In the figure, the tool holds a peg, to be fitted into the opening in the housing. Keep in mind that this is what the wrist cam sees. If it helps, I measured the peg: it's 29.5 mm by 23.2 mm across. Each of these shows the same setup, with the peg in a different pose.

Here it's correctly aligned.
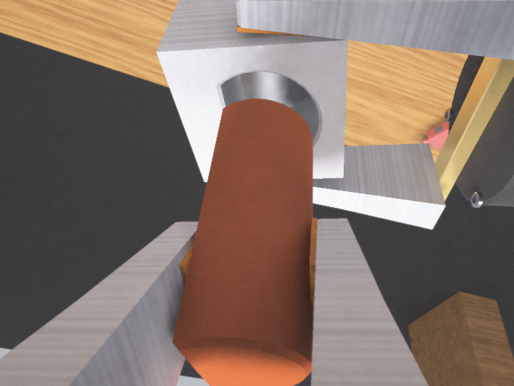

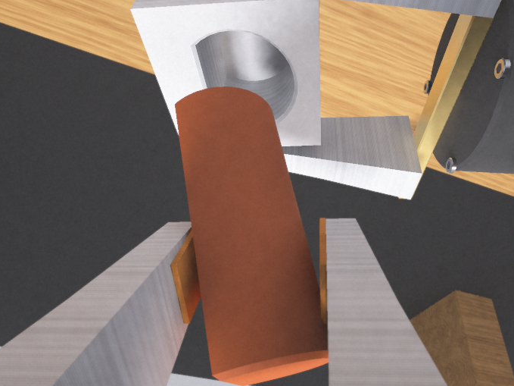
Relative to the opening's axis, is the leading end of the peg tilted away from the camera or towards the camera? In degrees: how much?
7° towards

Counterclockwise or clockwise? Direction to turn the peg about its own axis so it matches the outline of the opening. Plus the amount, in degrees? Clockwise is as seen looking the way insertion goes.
0°

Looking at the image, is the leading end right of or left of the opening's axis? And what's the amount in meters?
0.0034 m left

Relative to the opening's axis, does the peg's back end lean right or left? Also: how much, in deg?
18° right

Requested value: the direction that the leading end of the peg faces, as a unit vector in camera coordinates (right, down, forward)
[-0.22, -0.89, 0.41]

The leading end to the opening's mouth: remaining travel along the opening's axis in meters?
0.0189 m
